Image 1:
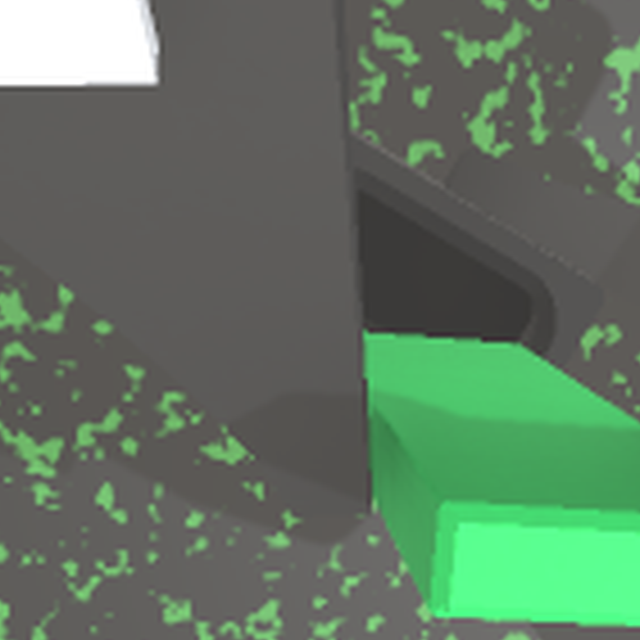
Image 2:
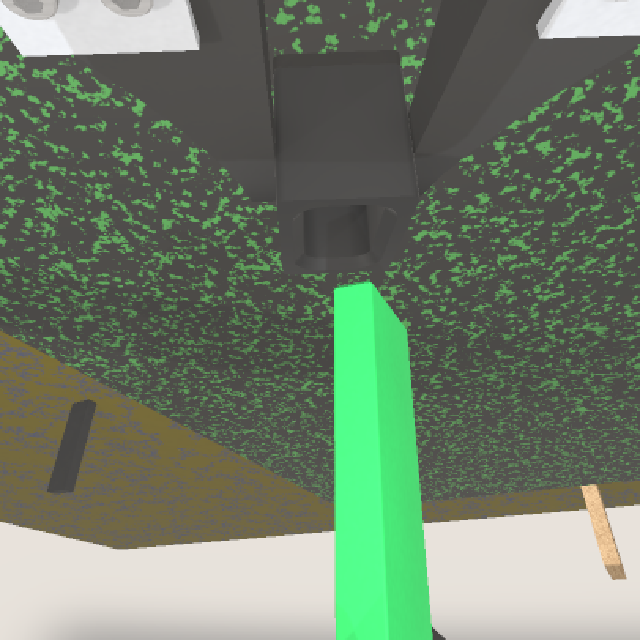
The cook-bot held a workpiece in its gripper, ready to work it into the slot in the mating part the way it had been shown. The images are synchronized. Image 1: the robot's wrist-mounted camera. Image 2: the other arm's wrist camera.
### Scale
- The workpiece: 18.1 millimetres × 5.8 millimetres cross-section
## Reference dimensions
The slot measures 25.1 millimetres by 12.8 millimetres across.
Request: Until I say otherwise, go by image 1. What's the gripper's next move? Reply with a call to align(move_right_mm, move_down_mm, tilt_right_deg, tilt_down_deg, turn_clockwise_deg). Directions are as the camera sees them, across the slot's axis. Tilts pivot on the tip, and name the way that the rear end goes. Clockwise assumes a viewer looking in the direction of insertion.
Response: align(-1.9, -5.5, -11, -2, 25)
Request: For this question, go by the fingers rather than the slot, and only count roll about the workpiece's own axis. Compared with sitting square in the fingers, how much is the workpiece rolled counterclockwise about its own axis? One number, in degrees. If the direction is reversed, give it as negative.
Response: -7
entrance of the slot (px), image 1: (408, 297)
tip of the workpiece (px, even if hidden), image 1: (419, 367)
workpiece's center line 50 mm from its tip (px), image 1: (537, 489)
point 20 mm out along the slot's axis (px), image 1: (393, 312)
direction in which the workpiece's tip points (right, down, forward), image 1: [-0.15, -0.31, 0.94]
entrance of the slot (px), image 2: (341, 242)
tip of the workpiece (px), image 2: (372, 306)
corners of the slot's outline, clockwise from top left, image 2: (304, 212), (389, 209), (369, 265), (303, 267)
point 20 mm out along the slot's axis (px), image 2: (349, 358)
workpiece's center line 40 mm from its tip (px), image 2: (387, 619)
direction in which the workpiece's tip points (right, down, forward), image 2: [0.03, -0.84, 0.54]
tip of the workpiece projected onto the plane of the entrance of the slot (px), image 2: (365, 231)
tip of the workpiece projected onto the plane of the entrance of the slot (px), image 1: (427, 353)
